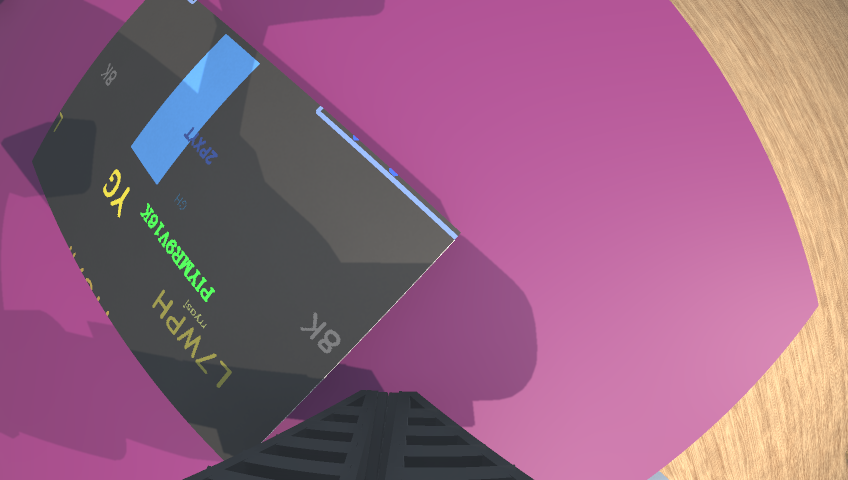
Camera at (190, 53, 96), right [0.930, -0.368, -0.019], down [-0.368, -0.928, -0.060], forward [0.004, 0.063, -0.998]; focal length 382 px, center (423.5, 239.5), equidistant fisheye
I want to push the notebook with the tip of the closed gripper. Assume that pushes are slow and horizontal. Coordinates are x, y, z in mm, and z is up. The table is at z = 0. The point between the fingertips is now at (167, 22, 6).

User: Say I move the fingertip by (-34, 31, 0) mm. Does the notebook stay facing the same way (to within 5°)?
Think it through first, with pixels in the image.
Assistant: The push goes from (390, 410) to (230, 339).
In the image, it goes mostly left.
The center of mass is at (174, 185).
The push's line passes below the center of mass.
Pushing left, below the center of mass, turns it clockwise.
Answer: No
